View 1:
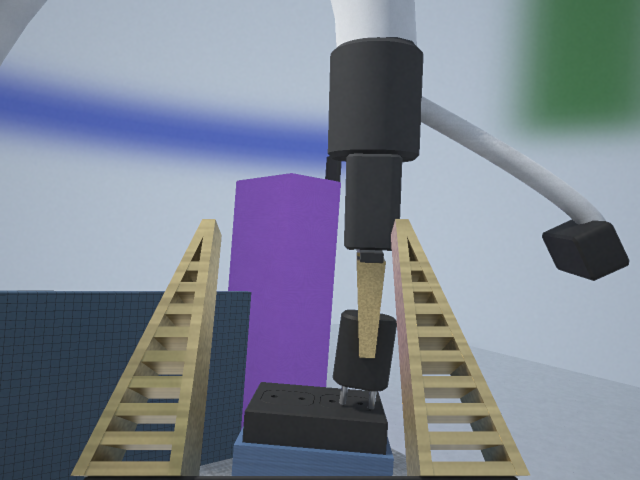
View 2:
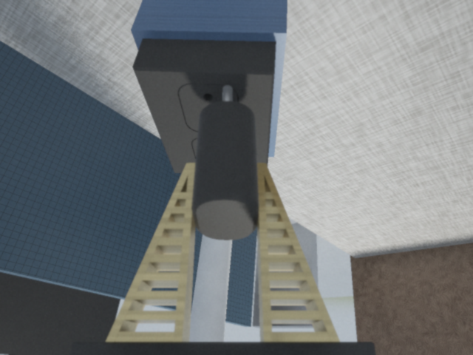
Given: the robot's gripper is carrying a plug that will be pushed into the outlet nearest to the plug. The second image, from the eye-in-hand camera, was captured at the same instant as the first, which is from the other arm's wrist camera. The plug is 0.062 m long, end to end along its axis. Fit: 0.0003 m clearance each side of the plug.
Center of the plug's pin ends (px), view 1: (356, 406)
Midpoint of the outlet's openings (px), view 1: (346, 402)
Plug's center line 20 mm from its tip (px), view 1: (360, 377)
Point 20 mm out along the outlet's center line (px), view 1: (348, 373)
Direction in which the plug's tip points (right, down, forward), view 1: [-0.13, 0.99, 0.08]
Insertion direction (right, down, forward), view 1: [-0.07, 1.00, -0.01]
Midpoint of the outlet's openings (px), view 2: (210, 110)
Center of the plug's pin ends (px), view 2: (228, 103)
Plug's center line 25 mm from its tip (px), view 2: (227, 144)
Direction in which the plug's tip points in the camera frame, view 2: [0.00, -0.83, 0.56]
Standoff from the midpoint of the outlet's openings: 0.9 mm
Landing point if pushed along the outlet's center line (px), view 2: (228, 102)
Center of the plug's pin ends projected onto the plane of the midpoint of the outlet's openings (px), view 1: (356, 407)

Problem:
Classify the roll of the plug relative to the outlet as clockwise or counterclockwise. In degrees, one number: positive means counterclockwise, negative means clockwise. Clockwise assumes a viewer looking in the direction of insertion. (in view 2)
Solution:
-2

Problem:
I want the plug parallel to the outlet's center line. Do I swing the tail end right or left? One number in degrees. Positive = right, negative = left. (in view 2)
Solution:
-5

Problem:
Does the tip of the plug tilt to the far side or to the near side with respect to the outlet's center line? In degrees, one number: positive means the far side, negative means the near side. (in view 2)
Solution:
4

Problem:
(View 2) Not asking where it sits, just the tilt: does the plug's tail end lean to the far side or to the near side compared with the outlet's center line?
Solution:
Near side

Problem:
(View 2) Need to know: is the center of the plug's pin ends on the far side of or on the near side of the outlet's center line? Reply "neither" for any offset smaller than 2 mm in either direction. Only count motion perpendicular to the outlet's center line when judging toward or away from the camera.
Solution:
Near side

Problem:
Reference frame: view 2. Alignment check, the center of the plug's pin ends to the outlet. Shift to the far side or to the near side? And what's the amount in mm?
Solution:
8.3 mm to the far side

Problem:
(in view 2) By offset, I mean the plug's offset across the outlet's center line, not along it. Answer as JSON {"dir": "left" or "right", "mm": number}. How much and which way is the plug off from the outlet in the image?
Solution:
{"dir": "right", "mm": 7.9}

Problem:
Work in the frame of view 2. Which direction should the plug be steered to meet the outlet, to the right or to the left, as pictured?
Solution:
It should be steered to the left.

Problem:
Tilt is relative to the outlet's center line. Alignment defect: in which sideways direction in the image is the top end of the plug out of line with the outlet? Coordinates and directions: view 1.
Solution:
Right
